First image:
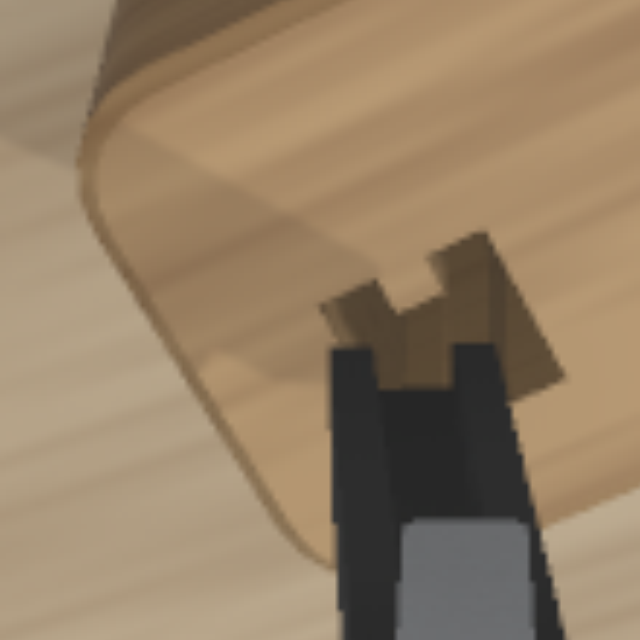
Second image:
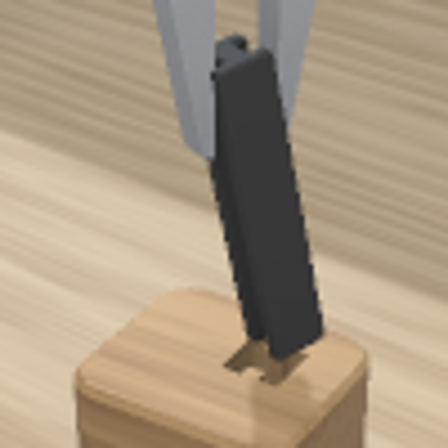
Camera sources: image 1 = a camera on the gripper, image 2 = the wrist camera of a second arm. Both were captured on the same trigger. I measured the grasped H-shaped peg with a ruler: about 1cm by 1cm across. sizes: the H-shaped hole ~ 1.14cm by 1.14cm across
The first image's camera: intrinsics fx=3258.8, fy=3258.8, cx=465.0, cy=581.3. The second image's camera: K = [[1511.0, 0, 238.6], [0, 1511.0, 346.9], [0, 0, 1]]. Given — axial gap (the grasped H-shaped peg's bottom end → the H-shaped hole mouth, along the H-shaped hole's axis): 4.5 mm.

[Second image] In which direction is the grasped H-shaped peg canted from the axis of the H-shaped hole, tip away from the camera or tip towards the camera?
Away

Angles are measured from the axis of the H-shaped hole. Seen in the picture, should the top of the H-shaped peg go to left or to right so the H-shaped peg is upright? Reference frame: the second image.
right

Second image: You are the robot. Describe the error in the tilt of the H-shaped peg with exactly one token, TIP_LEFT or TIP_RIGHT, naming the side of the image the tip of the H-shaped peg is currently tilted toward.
TIP_RIGHT

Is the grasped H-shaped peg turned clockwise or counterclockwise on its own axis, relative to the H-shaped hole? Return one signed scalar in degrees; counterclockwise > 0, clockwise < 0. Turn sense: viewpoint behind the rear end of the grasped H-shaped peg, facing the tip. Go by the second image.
-27

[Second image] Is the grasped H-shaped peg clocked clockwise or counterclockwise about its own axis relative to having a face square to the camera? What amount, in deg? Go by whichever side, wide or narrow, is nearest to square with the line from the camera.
Unclear from this view: somewhere between 11 degrees counterclockwise and 43 degrees counterclockwise. A closer look or another angle would help.
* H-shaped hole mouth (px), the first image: (443, 342)
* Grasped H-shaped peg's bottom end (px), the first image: (412, 422)
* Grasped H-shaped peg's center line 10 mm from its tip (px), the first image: (420, 476)
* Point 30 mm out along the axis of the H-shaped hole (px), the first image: (439, 600)
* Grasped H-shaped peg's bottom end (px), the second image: (286, 339)
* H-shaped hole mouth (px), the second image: (265, 360)
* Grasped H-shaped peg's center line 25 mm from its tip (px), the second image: (261, 218)
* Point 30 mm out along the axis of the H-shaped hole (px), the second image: (267, 210)
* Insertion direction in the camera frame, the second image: [0.00, 0.82, 0.57]
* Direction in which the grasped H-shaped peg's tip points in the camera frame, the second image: [0.18, 0.78, 0.60]
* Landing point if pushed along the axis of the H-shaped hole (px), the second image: (285, 360)
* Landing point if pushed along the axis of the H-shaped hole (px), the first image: (413, 387)
